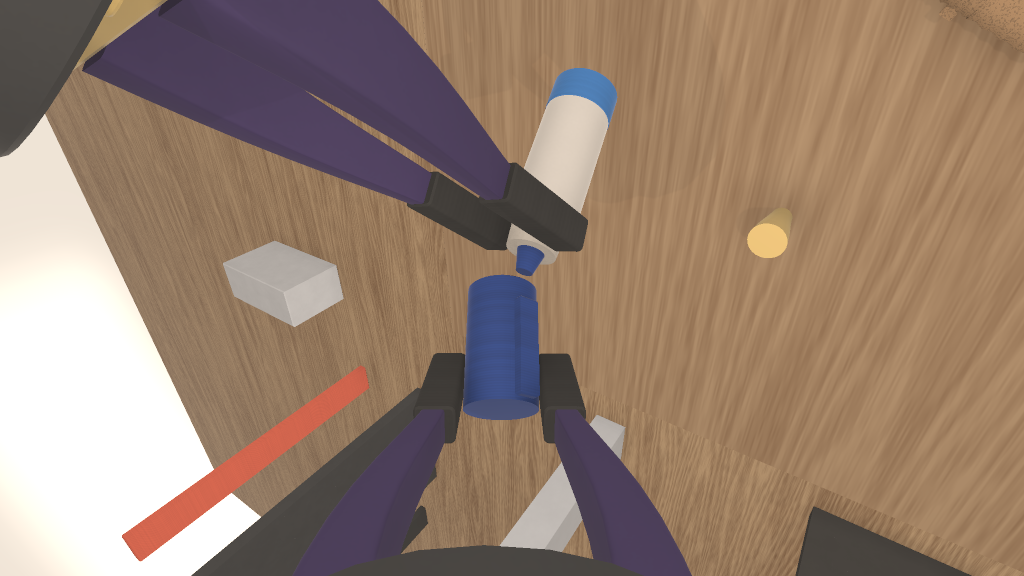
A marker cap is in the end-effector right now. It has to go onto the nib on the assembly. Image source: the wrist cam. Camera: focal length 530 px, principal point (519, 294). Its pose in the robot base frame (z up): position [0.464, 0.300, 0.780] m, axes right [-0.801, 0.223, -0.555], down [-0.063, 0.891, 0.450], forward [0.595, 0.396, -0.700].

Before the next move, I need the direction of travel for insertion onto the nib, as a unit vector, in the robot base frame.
[0.00, -0.61, -0.80]
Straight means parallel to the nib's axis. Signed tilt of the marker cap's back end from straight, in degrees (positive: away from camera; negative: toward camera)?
-11°
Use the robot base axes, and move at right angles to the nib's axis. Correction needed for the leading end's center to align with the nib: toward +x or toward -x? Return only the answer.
-x
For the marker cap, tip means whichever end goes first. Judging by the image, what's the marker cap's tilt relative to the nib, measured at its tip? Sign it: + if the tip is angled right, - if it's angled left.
-17°
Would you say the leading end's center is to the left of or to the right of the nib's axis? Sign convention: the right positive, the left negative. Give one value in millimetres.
-3.9
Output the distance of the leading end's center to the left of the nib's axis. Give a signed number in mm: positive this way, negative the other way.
3.9
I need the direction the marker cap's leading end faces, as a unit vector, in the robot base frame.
[0.34, -0.60, -0.72]
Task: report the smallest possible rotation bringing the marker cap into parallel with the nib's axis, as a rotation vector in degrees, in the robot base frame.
[2, 16, -12]
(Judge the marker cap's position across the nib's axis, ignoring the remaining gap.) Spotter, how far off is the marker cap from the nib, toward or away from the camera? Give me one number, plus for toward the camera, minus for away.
-11.4 mm
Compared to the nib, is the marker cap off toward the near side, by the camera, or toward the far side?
Toward the far side, 11.4 mm.
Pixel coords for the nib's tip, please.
(524, 272)
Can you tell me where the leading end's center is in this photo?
(502, 291)
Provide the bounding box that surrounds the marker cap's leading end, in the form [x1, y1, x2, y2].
[468, 274, 536, 306]
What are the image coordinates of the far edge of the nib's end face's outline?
(522, 275)
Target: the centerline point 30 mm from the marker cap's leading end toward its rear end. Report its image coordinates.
(501, 392)
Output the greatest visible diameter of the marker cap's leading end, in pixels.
68 px
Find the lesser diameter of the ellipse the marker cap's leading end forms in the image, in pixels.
32 px
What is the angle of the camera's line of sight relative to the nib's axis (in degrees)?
69 deg
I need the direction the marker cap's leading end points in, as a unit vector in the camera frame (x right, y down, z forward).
[-0.01, -0.88, 0.47]
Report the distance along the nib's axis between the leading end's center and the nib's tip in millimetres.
3.4 mm
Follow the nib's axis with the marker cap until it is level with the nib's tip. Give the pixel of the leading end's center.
(506, 280)
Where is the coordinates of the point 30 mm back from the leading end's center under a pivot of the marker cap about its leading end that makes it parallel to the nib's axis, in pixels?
(467, 391)
